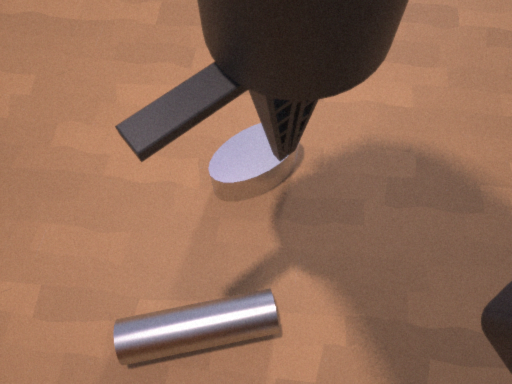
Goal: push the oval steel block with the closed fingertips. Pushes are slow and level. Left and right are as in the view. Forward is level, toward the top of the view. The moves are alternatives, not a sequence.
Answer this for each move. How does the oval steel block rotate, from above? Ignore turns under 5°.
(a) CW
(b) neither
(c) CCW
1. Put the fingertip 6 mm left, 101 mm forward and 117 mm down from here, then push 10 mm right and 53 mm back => a
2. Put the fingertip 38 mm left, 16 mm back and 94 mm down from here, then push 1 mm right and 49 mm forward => a
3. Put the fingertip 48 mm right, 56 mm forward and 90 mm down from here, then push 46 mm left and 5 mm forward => c
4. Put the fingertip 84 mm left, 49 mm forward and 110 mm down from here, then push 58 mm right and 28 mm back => c
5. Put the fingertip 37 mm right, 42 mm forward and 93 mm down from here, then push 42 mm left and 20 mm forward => c
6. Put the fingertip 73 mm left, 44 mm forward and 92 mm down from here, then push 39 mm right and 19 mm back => c
